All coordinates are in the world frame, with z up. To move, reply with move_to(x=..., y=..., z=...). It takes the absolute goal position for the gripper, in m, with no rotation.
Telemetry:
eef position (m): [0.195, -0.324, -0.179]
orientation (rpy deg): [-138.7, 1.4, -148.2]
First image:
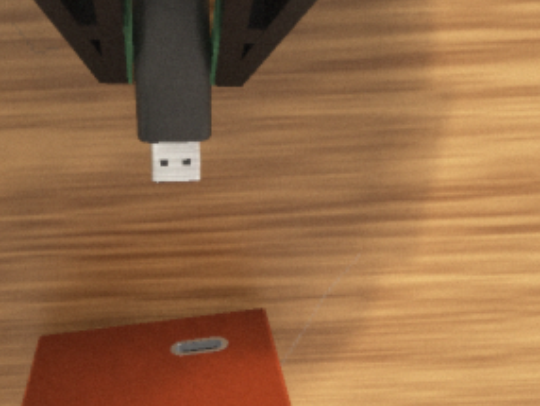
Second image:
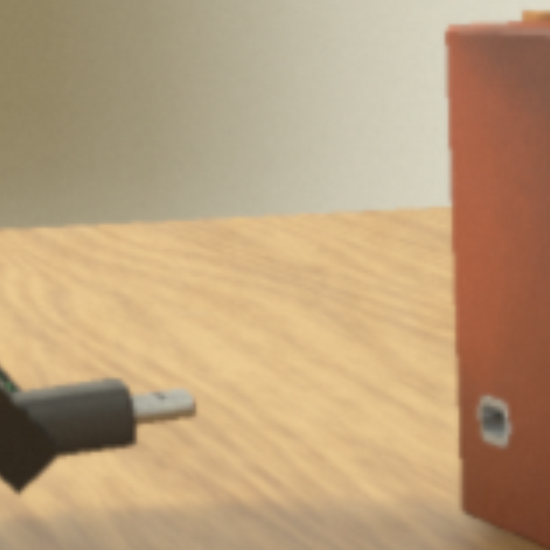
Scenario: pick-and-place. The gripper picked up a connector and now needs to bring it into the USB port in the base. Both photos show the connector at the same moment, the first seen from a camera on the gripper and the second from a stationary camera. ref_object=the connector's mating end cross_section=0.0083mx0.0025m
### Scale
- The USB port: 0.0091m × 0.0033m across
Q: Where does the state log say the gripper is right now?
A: [0.195, -0.324, -0.179]

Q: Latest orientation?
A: [-138.7, 1.4, -148.2]

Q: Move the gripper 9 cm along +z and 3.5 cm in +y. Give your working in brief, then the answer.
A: Now at [0.195, -0.324, -0.179]
Move by [0.000, 0.035, 0.090]
x: 0.195 + 0.000 = 0.195
y: -0.324 + 0.035 = -0.289
z: -0.179 + 0.090 = -0.089
So: move_to(x=0.195, y=-0.289, z=-0.089)
